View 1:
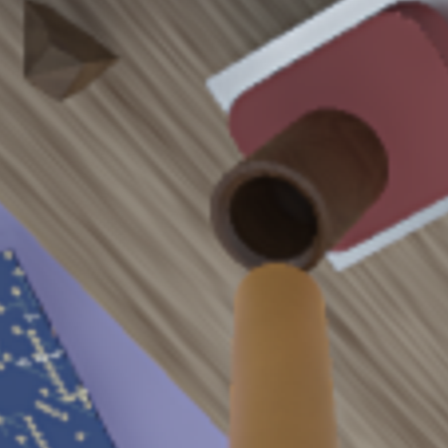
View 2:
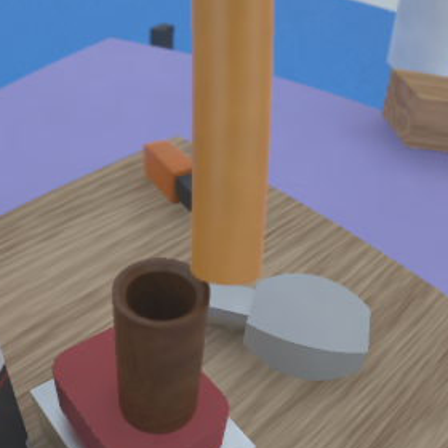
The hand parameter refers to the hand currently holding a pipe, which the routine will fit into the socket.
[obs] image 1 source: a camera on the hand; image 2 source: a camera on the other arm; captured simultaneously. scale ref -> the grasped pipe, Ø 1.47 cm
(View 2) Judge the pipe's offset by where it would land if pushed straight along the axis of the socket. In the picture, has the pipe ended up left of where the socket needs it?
No

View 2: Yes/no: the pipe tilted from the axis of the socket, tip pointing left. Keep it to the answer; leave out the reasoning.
no

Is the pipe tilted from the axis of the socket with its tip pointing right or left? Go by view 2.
right

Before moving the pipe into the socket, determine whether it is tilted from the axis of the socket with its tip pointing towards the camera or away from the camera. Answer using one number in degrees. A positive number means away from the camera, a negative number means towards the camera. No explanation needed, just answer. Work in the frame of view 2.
-17

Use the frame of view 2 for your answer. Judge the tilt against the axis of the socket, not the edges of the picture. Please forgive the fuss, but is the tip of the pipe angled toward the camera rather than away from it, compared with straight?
Yes

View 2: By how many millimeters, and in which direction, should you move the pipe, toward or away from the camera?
3.5 mm toward the camera
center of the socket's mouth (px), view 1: (270, 221)
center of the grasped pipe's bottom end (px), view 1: (280, 304)
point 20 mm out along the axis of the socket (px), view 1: (230, 257)
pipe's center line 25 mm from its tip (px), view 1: (281, 357)
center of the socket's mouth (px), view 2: (161, 289)
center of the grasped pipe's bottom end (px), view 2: (226, 270)
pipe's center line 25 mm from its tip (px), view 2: (230, 150)
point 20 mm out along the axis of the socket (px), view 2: (162, 211)
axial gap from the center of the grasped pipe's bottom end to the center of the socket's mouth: 3.8 mm
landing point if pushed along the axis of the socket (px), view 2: (224, 283)
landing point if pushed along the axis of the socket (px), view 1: (286, 296)
